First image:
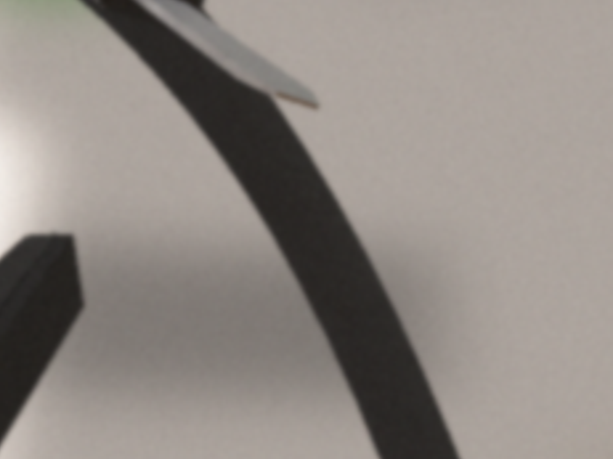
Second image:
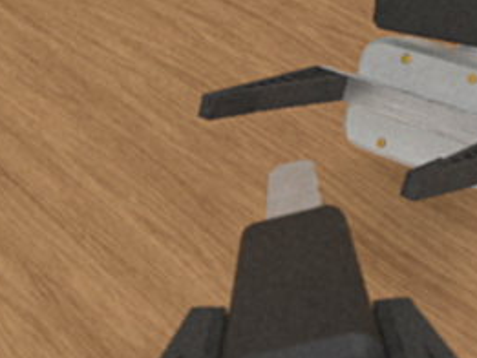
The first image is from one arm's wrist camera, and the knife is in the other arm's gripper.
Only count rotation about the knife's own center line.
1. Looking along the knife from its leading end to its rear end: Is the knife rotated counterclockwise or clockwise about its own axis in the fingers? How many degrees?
clockwise, 12°
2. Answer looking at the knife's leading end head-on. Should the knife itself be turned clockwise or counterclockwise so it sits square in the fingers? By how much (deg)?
counterclockwise, 12°
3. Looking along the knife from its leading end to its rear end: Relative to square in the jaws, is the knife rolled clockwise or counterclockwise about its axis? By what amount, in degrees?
clockwise, 12°
